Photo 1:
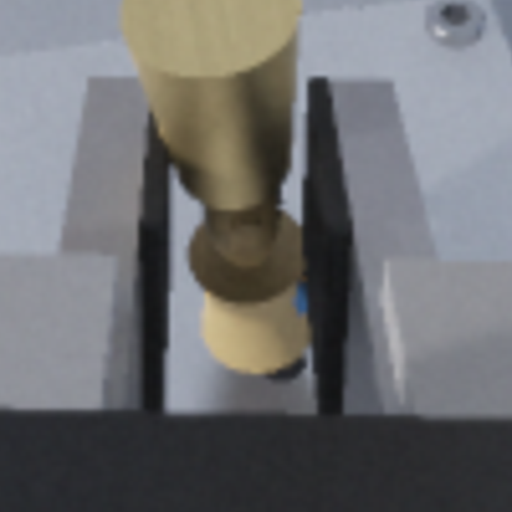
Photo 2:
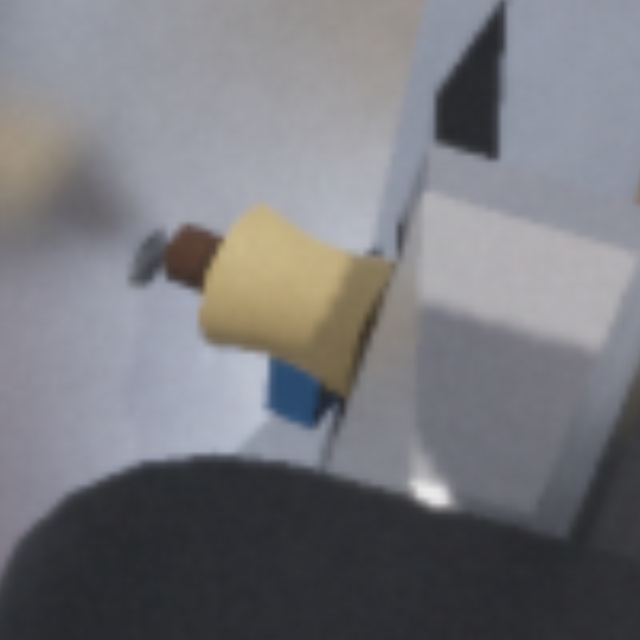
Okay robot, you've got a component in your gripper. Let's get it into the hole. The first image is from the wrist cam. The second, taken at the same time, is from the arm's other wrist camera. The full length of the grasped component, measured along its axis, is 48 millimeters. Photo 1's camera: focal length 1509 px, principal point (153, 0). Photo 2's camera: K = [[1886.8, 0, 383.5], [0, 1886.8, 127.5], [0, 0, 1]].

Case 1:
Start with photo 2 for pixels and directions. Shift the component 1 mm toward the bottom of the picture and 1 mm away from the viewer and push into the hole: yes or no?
No. Swing the component's tail end 2.8 deg toward the bottom of the picture and 2.5 deg away from the viewer, pivoting on its tip. Then make that move, and push it straight in.
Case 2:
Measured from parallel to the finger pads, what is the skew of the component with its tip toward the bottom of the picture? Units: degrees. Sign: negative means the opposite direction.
+6.5
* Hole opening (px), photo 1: (282, 358)
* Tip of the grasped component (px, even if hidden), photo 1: (262, 349)
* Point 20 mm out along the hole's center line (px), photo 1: (280, 238)
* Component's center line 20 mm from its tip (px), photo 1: (244, 230)
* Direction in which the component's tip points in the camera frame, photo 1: [0.13, 0.68, 0.72]
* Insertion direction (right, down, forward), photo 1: [0.07, 0.69, 0.72]
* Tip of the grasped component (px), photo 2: (177, 251)
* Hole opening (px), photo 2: (149, 260)
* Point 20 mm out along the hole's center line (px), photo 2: (391, 374)
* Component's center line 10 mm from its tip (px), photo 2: (299, 299)
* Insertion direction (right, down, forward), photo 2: [-0.88, -0.37, 0.31]
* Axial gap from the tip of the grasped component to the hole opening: 2 mm
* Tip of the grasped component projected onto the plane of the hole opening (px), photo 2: (152, 239)
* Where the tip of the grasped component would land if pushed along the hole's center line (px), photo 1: (263, 361)
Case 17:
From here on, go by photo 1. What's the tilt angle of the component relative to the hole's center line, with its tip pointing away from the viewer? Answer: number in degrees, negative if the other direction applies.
+0.9
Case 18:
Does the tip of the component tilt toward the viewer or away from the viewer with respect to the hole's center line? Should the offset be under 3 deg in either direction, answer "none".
none
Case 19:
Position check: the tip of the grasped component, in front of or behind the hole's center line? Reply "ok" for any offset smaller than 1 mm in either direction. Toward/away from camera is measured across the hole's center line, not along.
ok
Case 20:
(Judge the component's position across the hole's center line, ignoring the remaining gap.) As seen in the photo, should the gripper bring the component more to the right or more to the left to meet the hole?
It should bring it more to the right.
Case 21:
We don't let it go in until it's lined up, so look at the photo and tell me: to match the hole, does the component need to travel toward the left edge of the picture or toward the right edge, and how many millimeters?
Toward the right edge, 2 mm
